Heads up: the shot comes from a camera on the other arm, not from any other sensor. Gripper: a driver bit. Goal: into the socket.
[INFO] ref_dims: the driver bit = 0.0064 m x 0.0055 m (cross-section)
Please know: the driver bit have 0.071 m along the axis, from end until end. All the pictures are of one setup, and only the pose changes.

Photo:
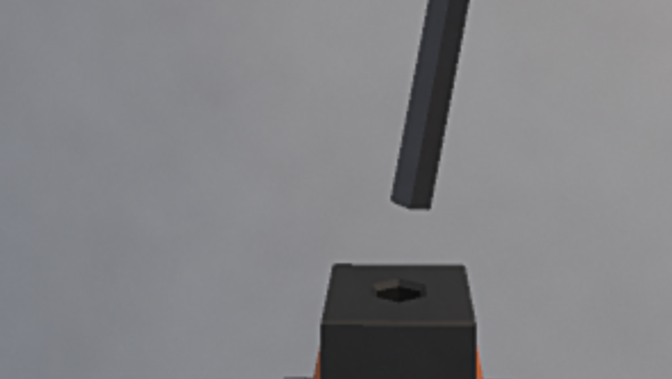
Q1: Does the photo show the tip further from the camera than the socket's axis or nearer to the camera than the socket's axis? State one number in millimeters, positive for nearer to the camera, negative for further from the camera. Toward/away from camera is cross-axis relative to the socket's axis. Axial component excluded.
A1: -2.0
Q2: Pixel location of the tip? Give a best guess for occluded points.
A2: (410, 203)
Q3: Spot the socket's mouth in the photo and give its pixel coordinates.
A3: (398, 290)
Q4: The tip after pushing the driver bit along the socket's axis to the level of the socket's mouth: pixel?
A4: (410, 284)

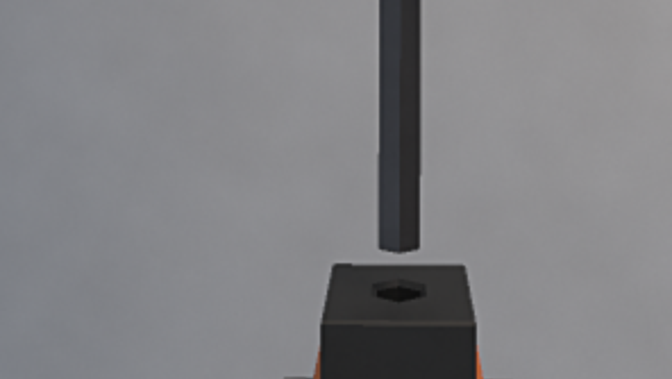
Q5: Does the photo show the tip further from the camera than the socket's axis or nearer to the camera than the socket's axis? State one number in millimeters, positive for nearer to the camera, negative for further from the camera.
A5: 0.0
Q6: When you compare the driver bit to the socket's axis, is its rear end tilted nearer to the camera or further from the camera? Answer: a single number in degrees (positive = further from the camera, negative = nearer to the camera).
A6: 0
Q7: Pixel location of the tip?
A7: (399, 246)
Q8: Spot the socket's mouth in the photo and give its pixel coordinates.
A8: (398, 290)
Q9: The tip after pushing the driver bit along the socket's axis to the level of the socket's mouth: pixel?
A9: (398, 290)

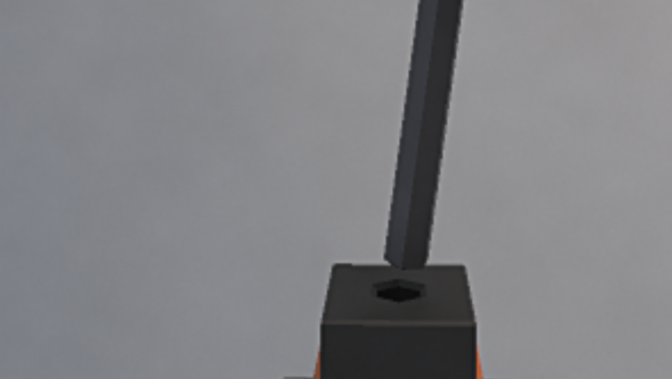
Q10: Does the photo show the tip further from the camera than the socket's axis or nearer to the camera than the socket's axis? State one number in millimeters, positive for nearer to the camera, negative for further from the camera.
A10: -1.3
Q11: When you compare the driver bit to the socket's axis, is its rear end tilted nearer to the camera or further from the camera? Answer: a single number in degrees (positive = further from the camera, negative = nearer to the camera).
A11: -4
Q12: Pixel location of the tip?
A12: (405, 261)
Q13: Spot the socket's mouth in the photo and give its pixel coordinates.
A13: (398, 290)
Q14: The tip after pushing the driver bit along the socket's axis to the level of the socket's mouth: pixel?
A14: (405, 286)

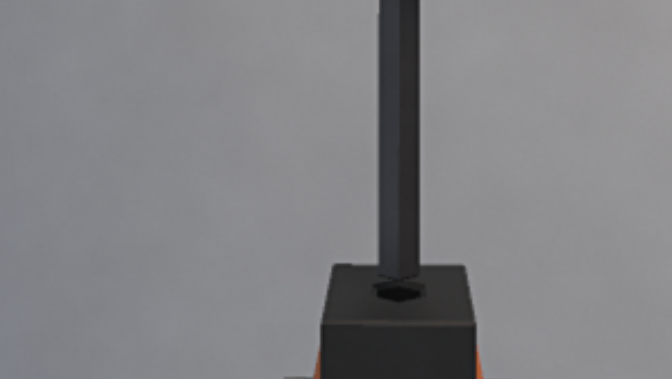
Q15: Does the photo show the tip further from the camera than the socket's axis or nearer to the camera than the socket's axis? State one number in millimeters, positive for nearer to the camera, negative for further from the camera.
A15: 0.0
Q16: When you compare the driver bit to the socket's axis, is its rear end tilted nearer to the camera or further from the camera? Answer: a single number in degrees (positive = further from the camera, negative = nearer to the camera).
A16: 0
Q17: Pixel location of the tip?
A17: (398, 273)
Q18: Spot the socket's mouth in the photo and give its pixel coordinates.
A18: (398, 290)
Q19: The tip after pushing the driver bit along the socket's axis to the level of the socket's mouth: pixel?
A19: (398, 290)

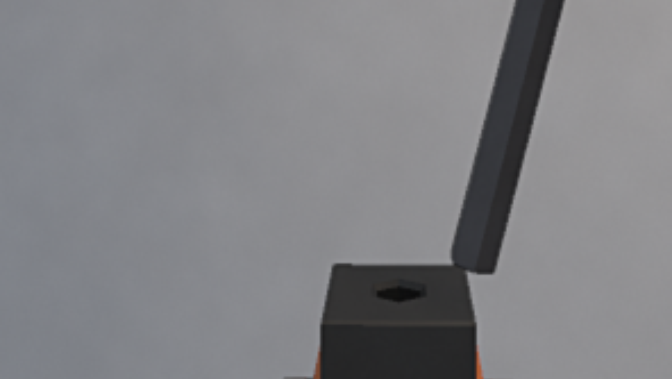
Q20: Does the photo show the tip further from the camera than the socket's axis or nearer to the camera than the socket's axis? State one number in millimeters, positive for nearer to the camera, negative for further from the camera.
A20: +6.6
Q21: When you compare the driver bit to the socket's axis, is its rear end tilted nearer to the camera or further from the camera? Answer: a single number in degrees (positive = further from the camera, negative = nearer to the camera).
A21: 0
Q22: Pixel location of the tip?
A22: (471, 265)
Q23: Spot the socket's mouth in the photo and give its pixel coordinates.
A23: (398, 290)
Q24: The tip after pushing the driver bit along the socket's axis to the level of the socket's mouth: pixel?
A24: (471, 312)

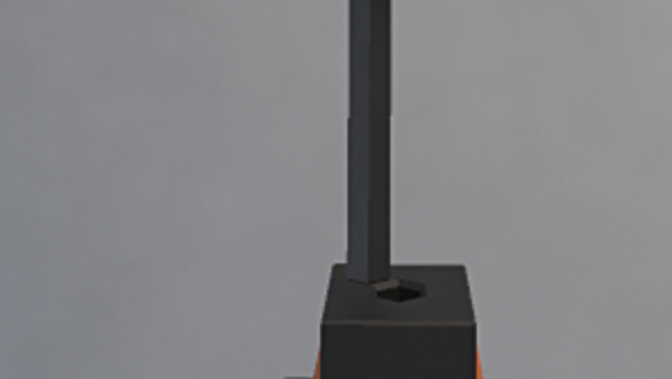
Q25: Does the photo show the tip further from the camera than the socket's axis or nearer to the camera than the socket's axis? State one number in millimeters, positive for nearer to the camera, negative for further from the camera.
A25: +2.5
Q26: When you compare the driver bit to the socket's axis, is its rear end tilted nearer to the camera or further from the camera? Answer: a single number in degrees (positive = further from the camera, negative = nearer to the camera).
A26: 0
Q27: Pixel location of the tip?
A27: (368, 276)
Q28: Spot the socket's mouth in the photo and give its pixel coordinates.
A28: (398, 290)
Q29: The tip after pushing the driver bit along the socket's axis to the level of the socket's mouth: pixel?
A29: (368, 297)

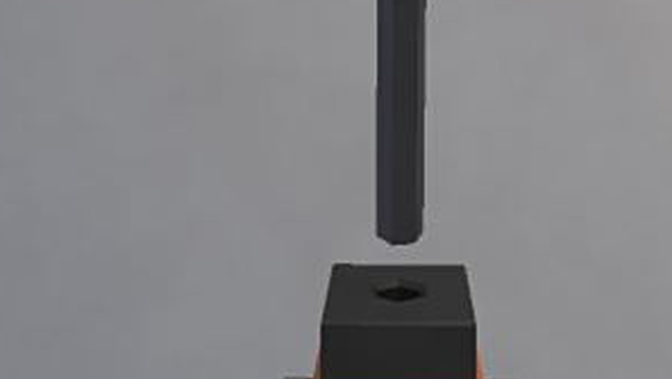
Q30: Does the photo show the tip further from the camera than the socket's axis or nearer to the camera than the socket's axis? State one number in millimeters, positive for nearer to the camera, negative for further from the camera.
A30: +2.4
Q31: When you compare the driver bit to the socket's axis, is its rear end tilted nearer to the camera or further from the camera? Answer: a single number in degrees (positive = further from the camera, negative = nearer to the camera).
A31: -9
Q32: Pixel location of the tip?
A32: (399, 236)
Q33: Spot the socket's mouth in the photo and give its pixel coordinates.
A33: (398, 290)
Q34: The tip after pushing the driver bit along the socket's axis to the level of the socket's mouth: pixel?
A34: (399, 297)
